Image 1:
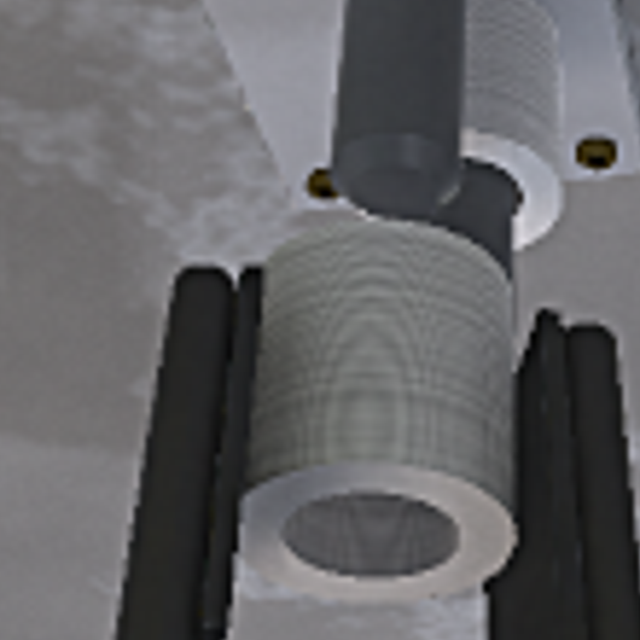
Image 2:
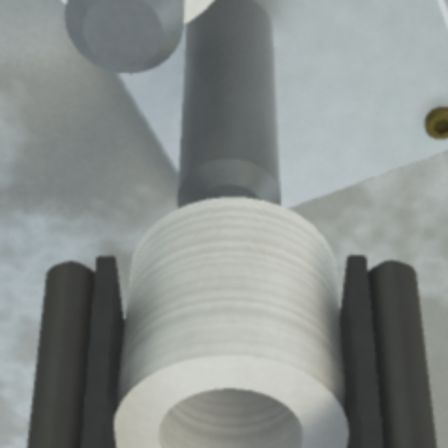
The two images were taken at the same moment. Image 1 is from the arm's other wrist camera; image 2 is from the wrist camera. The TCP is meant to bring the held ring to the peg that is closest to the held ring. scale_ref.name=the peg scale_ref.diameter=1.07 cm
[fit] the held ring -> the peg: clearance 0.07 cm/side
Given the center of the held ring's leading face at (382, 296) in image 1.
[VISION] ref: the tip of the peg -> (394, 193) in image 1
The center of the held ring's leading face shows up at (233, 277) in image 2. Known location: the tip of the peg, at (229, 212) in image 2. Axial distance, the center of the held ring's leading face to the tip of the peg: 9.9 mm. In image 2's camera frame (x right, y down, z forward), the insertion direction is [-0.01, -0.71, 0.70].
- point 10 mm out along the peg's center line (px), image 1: (388, 298)
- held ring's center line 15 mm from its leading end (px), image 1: (374, 473)
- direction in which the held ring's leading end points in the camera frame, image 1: [0.02, -0.73, 0.68]
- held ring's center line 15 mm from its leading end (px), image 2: (231, 394)
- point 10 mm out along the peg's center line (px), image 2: (229, 278)
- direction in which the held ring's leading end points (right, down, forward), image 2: [0.01, -0.72, 0.69]
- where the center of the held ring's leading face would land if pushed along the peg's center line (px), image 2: (233, 212)
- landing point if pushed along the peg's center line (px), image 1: (388, 192)
